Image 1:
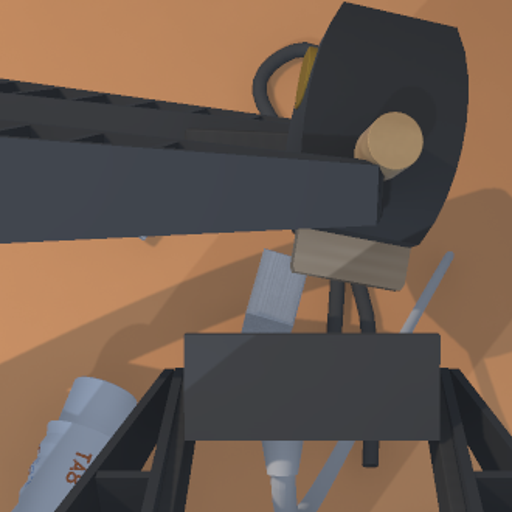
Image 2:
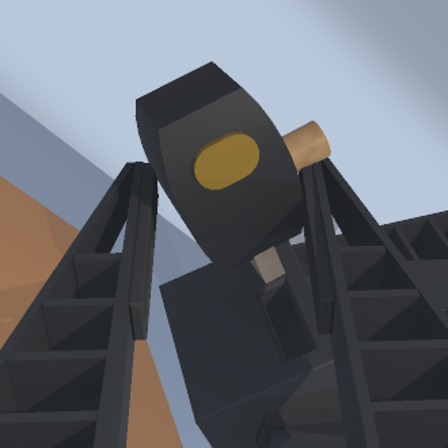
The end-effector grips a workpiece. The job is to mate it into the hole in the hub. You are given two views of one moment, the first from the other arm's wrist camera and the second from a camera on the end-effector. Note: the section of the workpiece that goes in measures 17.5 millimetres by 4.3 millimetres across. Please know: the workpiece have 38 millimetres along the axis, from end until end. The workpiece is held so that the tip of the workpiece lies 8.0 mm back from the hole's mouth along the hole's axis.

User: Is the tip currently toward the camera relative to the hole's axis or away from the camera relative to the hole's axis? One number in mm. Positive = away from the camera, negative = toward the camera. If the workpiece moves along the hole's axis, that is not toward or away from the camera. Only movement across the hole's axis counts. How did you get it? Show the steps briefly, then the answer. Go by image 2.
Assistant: Image 2: tip at (260, 258), hole at (283, 318)
Image 1: tip at (345, 281), hole at (282, 333)
Let g be the gap along the axis, d the offset away from image 2's camera, and s the offset to the right in image 2
s ≈ 0.8 mm
In image 2 it looks 12.6 mm out along the axis: 0.67 g + 0.75 d = 12.6
In image 1 it looks 8.0 mm out along the axis: 1.0 g + 0.02 s = 8.0
Solving: g = 8.0 mm, d = 9.7 mm
Answer: 9.7

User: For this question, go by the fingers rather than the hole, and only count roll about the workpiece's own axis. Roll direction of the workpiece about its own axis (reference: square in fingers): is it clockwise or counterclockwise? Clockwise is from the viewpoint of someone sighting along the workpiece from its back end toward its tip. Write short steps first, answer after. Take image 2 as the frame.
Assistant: Across its tip, its midline runs from (251, 263) to (269, 253)
Square in the fingers, that would run from (250, 261) to (270, 255)
So it's rolled about 19° counterclockwise
Answer: Counterclockwise

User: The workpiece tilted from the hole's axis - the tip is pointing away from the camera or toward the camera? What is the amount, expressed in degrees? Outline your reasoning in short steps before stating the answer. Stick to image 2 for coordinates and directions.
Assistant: If it were straight, the workpiece would be seen about 46° from end-on
It's seen about 56° from end-on
Its back end leans 56 - 46 = 10° away from the camera, so its tip points toward the camera
Answer: Toward, 10°

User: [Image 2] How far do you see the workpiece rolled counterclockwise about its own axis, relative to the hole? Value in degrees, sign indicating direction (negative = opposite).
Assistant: 8
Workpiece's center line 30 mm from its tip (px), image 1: (379, 85)
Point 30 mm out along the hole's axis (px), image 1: (281, 137)
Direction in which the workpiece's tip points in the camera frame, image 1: [-0.17, 0.98, 0.07]
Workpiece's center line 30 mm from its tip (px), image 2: (204, 132)
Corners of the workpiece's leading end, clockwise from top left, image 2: (238, 245), (255, 235), (284, 273), (266, 283)
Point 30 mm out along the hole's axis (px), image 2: (234, 212)
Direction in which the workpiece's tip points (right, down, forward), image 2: [0.35, 0.77, 0.53]
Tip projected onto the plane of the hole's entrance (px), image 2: (272, 284)
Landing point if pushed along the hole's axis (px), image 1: (345, 333)
